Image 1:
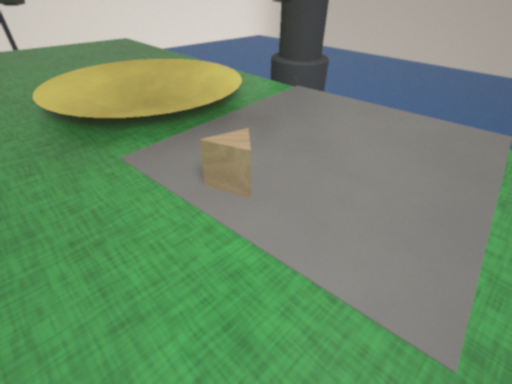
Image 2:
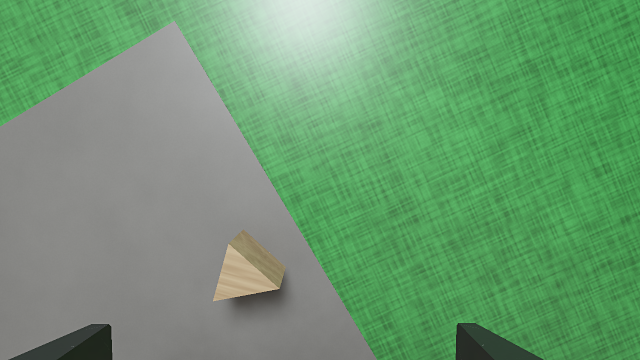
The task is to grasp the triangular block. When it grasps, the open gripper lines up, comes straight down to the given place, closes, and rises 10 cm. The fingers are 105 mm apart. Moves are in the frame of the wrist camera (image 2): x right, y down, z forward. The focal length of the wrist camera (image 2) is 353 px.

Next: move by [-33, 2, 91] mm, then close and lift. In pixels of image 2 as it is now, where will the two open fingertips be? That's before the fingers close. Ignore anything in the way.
[148, 272] and [335, 272]

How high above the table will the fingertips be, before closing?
15 mm

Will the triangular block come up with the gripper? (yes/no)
yes
